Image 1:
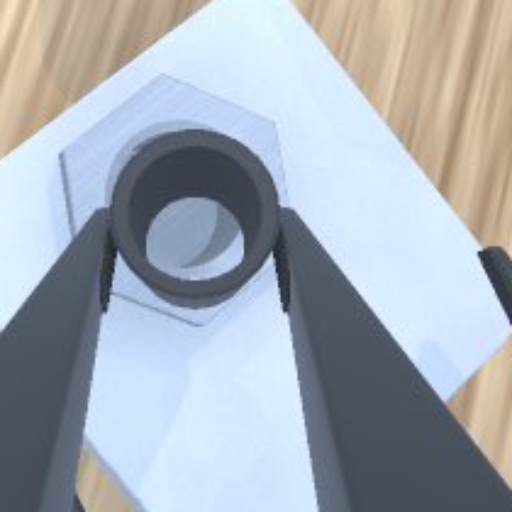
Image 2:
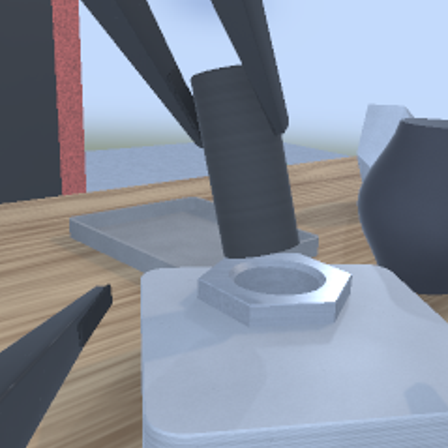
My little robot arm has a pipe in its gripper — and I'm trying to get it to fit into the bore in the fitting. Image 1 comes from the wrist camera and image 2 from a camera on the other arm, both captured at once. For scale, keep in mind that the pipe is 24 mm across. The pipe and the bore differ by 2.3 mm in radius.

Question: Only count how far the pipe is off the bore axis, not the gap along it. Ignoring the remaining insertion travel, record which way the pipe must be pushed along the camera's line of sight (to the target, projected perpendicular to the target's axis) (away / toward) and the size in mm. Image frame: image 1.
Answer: Away, 4.4 mm

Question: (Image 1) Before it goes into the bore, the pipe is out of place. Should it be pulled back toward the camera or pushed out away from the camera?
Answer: Pushed out

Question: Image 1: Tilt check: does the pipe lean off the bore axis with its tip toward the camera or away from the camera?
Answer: away

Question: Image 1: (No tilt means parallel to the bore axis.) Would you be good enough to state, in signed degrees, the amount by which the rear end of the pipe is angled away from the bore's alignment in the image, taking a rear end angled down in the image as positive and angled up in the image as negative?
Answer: -6.1°

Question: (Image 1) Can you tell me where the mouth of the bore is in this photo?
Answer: [183, 197]

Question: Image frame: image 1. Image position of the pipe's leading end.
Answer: [195, 245]

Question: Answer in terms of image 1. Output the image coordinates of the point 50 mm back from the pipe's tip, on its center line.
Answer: [195, 215]

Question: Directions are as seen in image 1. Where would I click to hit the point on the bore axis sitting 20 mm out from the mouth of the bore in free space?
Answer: [210, 185]

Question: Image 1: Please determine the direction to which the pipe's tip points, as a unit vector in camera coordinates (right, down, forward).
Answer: [0.00, 0.18, 0.98]

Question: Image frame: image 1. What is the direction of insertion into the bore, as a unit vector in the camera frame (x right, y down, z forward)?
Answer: [-0.26, 0.16, 0.95]

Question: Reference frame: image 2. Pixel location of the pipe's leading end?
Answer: [261, 248]

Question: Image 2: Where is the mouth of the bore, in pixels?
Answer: [277, 275]

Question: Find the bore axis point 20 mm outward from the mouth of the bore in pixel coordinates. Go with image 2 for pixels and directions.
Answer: [281, 218]

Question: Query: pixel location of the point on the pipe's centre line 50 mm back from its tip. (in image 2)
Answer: [232, 85]

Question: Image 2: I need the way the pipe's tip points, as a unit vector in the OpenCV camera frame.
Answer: [0.17, 0.97, 0.18]

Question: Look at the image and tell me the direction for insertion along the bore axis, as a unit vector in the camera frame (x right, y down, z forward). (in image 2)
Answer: [-0.07, 0.95, 0.32]

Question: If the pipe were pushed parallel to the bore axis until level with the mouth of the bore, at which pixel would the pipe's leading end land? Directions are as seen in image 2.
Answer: [259, 285]

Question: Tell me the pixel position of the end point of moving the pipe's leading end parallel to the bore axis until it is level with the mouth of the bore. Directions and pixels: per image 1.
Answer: [179, 249]

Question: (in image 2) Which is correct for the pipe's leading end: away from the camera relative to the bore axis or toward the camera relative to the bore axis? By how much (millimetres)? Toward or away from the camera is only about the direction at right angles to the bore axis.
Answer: toward, 9.1 mm

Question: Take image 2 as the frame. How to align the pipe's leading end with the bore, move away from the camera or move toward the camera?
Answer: away

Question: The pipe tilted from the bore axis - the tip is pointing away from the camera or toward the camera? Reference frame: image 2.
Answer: toward

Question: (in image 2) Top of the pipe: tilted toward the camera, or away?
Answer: Away

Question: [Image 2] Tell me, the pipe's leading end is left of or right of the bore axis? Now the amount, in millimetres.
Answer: left, 5.6 mm

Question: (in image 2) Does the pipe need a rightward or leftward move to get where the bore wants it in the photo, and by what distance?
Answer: Rightward, 5.6 mm
